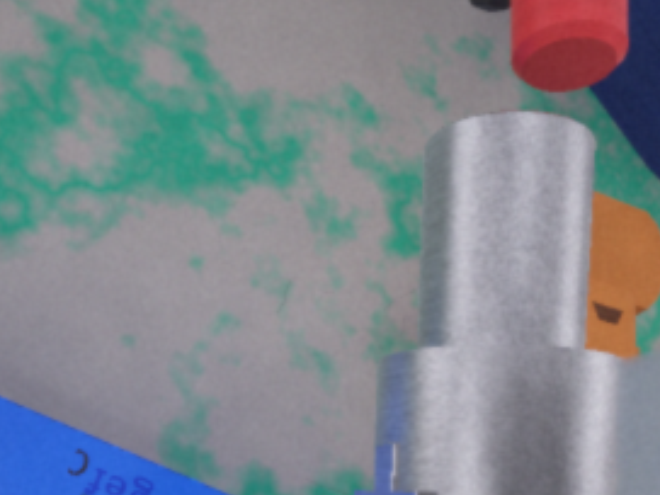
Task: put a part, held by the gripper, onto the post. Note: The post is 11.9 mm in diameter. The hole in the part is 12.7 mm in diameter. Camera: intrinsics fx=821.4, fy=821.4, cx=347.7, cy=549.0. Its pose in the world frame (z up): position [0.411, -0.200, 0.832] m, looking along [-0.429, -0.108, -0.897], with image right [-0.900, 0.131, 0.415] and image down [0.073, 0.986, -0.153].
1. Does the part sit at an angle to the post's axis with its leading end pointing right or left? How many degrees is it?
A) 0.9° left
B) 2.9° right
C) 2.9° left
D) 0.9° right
B
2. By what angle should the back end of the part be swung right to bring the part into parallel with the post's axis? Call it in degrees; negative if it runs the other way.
2.9
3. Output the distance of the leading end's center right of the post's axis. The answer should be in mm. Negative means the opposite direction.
-6.4
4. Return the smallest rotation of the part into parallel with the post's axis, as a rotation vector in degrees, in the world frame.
[5, 0, 0]
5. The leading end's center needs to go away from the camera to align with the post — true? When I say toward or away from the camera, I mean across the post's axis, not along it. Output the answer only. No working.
No
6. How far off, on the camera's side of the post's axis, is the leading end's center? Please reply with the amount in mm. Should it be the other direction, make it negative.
-1.5
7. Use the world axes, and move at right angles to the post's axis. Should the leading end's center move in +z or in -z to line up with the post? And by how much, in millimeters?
+z, 5.1 mm
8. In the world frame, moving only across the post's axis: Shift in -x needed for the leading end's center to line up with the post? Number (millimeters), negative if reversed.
4.0
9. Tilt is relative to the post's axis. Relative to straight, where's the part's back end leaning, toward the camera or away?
It's leaning away from the camera.
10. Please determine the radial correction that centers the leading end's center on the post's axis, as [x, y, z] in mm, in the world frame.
[-4.0, 1.0, 5.1]
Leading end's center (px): [508, 147]
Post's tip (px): [568, 66]
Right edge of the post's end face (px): [616, 59]
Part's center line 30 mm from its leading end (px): [496, 423]
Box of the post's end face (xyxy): [521, 37, 616, 92]
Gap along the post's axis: 7.2 mm
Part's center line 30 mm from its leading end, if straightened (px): [509, 421]
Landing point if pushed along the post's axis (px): [507, 82]
